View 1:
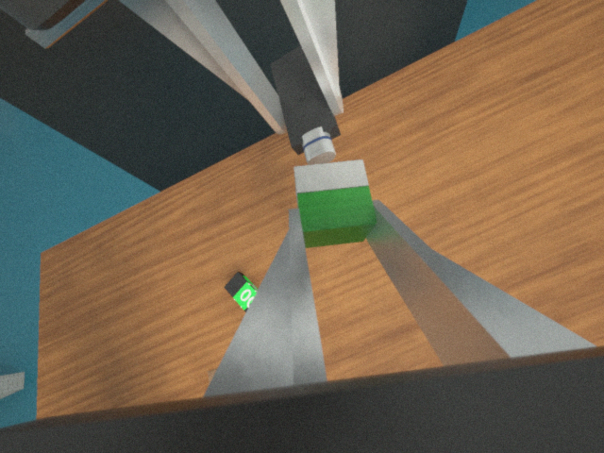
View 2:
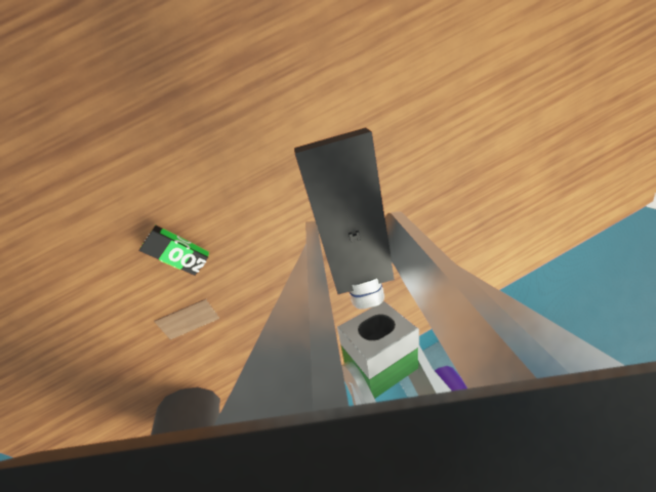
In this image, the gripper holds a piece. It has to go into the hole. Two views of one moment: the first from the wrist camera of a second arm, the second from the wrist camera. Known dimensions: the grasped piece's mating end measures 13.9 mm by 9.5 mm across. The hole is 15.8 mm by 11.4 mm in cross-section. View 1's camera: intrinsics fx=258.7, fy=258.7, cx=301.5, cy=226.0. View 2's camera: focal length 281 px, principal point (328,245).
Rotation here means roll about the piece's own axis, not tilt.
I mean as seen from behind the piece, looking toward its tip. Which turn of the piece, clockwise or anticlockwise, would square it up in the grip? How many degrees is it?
0 degrees
